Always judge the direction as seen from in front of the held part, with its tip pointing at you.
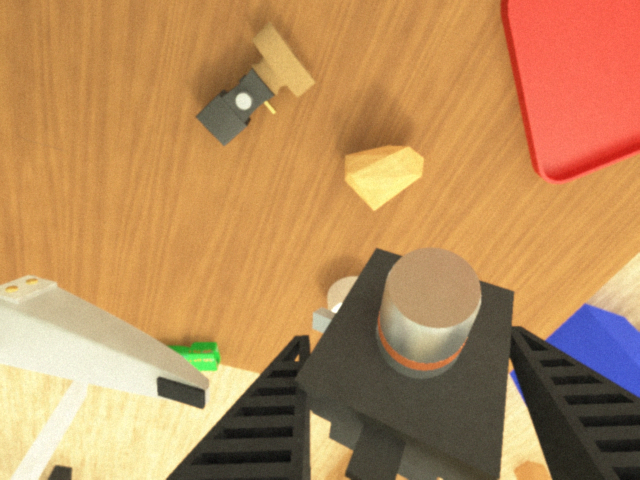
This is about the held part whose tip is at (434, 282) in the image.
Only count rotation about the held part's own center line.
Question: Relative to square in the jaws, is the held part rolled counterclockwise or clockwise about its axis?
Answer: clockwise
